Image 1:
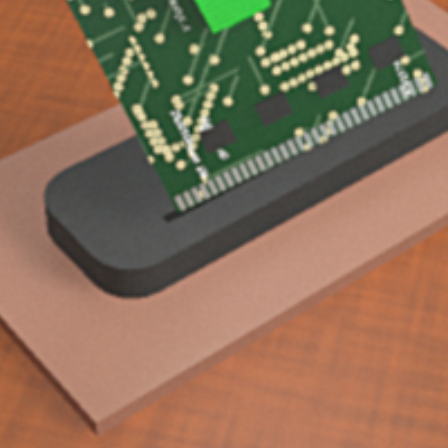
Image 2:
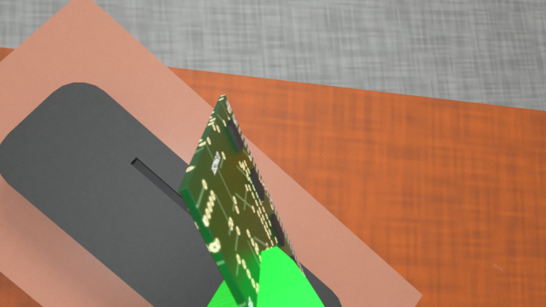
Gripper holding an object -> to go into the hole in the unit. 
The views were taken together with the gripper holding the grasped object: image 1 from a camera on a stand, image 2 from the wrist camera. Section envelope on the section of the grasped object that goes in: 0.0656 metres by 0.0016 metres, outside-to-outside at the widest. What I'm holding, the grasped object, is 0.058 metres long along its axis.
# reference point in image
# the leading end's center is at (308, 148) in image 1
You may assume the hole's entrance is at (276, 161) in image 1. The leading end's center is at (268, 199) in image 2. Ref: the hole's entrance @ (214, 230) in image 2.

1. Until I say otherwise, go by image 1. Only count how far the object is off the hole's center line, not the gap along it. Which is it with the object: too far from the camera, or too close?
Too close to the camera, 14.6 mm.

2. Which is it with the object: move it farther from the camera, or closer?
Move it farther from the camera, 14.6 mm.

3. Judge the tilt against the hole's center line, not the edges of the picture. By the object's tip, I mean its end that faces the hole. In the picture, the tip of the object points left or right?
right

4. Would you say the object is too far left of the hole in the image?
No

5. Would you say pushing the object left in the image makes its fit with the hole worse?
No

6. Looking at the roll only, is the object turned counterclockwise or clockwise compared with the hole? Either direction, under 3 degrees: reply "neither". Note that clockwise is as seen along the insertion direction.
Clockwise

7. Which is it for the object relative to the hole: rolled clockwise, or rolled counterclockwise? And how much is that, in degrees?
Clockwise, 25 degrees

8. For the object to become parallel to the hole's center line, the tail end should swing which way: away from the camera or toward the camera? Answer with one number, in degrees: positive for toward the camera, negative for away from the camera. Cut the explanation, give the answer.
17

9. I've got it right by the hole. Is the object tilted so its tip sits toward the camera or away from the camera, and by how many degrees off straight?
Tip toward the camera, 17°
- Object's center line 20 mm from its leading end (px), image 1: (272, 72)
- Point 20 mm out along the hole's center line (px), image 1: (279, 97)
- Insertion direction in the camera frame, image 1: [-0.05, 0.74, 0.67]
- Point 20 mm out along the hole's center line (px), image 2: (221, 232)
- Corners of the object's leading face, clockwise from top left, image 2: (221, 100), (226, 98), (309, 284), (304, 286)
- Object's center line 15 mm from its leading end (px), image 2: (268, 225)
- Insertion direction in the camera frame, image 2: [-0.22, 0.15, 0.96]
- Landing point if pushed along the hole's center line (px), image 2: (256, 201)
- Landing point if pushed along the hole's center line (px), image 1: (304, 204)
